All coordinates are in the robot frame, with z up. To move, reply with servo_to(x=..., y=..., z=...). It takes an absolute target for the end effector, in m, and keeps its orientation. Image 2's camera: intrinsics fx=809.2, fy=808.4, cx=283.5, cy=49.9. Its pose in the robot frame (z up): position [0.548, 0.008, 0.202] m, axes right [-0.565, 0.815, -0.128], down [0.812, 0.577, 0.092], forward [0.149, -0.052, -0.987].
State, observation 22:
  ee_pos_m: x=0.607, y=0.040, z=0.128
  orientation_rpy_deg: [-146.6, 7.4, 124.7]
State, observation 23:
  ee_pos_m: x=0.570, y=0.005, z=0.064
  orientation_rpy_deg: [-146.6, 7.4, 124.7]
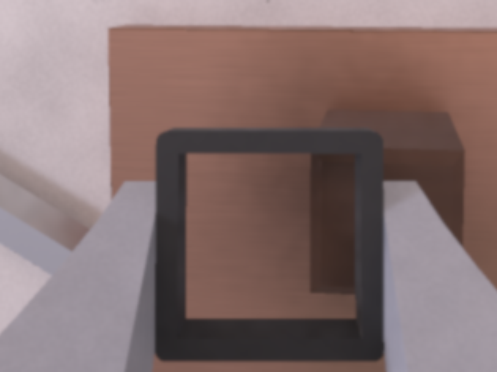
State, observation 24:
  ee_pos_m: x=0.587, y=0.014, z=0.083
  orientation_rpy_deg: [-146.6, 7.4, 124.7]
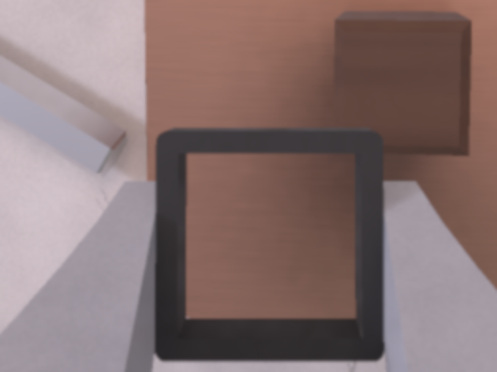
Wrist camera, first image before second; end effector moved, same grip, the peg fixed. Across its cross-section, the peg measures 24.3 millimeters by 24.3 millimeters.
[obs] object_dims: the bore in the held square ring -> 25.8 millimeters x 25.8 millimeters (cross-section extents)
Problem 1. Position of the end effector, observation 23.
x=0.570, y=0.005, z=0.064
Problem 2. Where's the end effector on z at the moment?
0.083 m
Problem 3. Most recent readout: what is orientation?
[-146.6, 7.4, 124.7]
